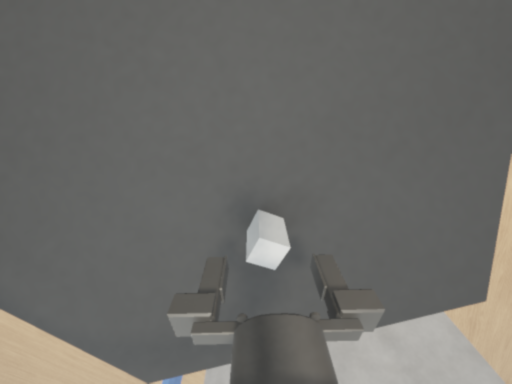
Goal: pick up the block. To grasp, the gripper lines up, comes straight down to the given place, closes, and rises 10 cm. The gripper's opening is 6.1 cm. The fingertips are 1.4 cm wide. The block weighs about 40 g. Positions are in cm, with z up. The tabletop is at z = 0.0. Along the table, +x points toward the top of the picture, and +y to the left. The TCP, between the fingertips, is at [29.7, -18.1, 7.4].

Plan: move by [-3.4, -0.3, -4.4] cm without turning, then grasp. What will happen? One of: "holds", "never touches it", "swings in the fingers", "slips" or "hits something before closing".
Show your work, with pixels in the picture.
Open fingertips: [238, 251] and [297, 249]
Their height above the table: 3.0 cm
Way in: clear.
The fingers overlap it by 1.5 cm from their tips.
Width at the pads: 3.5 cm
Once gripped, the pads press on it about 10° from head-on.
Weight: about 40 g
Center of mass: [266, 238], 1.0 cm horizontally from the middle of where it's gripped
The pads can hold that.
Answer: holds

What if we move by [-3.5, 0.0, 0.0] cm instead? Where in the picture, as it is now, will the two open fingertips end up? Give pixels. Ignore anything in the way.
[231, 291] and [305, 290]
